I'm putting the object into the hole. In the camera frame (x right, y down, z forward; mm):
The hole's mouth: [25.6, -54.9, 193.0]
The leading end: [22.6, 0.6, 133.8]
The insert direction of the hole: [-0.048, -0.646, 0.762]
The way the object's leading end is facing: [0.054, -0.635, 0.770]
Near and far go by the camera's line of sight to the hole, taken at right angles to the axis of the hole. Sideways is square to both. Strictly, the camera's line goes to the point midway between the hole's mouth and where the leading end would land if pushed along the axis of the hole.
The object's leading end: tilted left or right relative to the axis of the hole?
right

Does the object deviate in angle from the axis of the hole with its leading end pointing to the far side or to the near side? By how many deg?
far side, 3°

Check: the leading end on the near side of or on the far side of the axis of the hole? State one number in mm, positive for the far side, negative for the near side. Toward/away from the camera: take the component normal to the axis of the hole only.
1.4

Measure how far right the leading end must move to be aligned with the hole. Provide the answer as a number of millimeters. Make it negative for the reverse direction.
7.9
